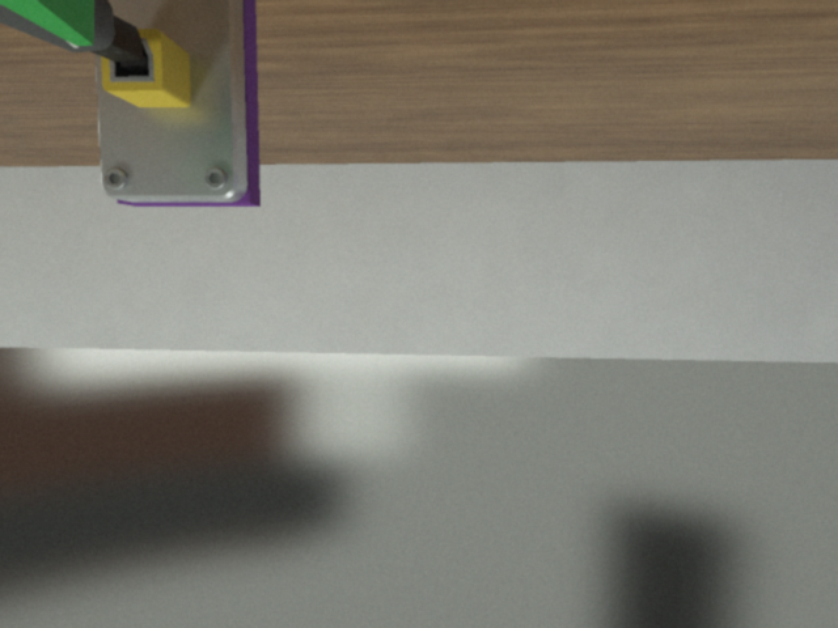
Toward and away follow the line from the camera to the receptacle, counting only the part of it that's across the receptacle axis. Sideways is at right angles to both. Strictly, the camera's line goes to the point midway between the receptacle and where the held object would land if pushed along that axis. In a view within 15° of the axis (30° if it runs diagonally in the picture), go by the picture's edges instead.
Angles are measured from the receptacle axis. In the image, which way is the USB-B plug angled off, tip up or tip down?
Tip up

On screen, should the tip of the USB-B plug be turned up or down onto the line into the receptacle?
down

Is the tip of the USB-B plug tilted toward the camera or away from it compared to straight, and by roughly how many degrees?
Toward the camera, 9°

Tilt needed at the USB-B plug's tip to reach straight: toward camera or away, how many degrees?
Away, 9°

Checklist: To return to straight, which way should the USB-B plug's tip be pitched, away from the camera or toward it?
The tip should be pitched 9° away from the camera.

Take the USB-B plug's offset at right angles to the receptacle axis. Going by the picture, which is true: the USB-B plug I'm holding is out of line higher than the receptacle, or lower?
higher

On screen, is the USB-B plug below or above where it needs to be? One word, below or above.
above
